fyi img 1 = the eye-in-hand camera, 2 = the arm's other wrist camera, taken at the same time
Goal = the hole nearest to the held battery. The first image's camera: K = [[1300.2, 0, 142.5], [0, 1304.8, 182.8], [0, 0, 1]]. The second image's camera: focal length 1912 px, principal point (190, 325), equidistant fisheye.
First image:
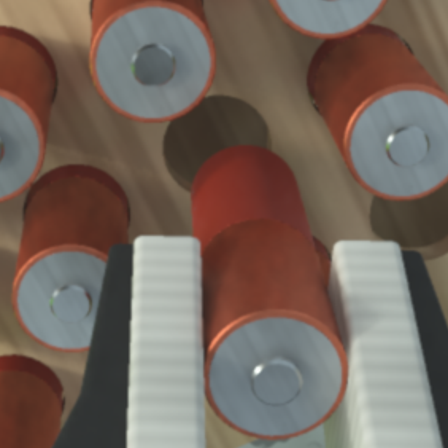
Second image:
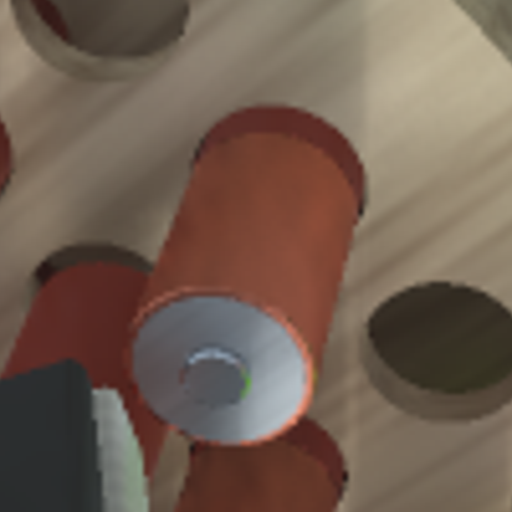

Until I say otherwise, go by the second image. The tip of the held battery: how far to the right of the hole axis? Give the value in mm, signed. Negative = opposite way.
1
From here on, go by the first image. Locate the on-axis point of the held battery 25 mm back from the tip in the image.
(257, 272)
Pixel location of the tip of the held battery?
(244, 195)
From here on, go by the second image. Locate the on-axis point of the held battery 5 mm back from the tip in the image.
(99, 364)
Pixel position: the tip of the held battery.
(112, 329)
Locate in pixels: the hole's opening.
(104, 314)
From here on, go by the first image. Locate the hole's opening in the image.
(217, 147)
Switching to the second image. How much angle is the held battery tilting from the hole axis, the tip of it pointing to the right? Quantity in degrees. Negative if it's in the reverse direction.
-1.1
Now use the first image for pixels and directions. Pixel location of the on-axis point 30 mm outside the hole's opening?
(237, 231)
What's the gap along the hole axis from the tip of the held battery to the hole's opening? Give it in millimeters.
8 mm
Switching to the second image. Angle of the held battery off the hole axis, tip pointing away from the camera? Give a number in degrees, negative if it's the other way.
-1.8
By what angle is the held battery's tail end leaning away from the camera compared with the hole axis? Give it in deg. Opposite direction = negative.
1.8
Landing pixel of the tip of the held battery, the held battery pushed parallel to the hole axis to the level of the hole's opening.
(133, 278)
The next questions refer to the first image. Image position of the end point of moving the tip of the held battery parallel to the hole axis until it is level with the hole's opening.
(238, 174)
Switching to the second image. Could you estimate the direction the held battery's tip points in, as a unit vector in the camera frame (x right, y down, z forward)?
[0.19, -0.58, 0.79]
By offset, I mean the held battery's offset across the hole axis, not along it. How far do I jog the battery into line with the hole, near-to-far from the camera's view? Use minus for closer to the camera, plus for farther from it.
+5 mm
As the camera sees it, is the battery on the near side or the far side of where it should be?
the near side
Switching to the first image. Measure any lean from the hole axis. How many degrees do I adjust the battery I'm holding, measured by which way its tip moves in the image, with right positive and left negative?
-2.0°
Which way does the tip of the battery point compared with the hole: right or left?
Right
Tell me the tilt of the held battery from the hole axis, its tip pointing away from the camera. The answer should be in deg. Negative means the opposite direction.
0.8
